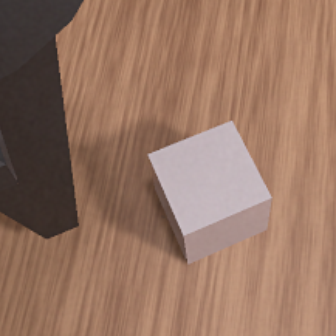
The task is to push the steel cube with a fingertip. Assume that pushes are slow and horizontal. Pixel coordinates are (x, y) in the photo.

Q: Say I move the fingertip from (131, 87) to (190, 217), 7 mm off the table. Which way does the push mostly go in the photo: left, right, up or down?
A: down

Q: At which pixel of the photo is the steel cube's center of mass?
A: (209, 193)

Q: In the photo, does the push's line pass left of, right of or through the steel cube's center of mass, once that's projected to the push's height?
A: Left of it

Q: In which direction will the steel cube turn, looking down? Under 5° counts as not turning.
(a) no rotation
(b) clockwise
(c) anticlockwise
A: c
